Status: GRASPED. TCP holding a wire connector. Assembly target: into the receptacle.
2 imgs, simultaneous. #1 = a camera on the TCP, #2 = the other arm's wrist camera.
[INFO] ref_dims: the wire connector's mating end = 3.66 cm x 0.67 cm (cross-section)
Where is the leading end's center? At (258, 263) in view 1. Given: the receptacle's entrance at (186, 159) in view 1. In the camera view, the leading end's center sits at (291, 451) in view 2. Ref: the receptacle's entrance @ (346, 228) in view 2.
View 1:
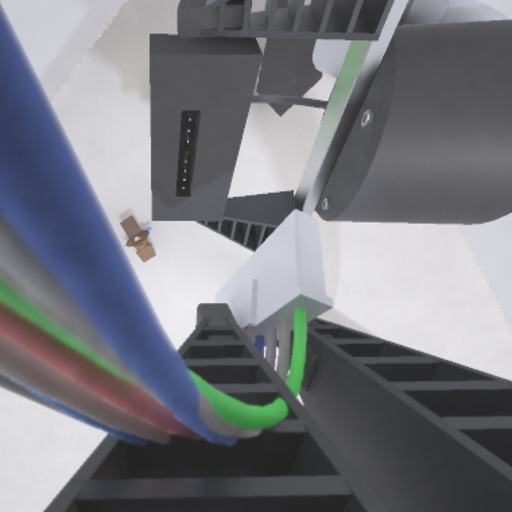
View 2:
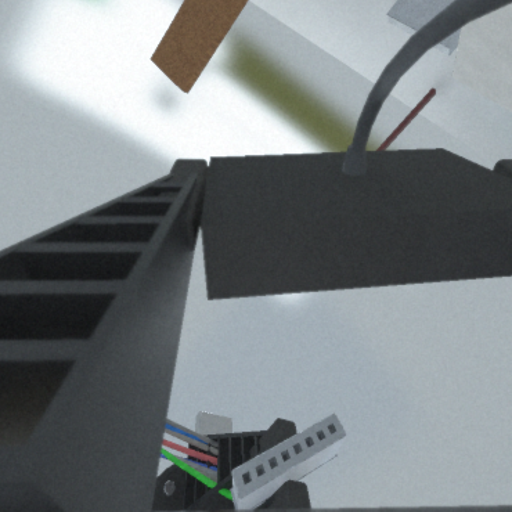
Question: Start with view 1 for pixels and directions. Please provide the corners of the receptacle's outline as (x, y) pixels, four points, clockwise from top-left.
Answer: (181, 110), (200, 110), (190, 196), (175, 197)

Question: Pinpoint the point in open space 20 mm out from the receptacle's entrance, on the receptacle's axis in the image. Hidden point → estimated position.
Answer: (189, 190)

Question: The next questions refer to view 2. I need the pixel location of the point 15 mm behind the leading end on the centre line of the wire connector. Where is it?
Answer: (287, 466)

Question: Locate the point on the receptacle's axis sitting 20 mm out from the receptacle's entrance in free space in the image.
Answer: (338, 289)

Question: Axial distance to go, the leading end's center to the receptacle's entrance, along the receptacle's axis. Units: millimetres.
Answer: 69.6 mm

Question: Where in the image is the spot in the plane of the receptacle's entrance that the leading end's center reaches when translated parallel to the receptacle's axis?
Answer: (304, 266)

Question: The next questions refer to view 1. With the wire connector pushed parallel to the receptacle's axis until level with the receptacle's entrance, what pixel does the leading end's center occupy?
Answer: (226, 122)

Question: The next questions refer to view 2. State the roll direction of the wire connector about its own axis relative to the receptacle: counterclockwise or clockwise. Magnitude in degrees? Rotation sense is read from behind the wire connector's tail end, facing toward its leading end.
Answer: 18 deg clockwise

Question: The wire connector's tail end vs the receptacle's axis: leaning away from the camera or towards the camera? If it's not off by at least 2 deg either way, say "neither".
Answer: Away

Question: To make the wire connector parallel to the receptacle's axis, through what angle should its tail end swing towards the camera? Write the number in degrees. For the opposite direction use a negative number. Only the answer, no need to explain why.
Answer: 11

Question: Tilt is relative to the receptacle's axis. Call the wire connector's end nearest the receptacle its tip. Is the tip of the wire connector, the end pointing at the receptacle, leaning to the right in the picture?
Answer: Yes

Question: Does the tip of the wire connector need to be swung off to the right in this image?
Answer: No.

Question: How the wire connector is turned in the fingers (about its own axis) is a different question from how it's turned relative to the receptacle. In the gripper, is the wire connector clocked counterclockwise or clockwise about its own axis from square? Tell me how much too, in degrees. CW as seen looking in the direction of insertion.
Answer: 18 deg clockwise

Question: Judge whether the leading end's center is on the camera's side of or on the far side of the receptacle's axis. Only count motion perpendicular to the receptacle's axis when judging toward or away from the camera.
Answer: Camera's side
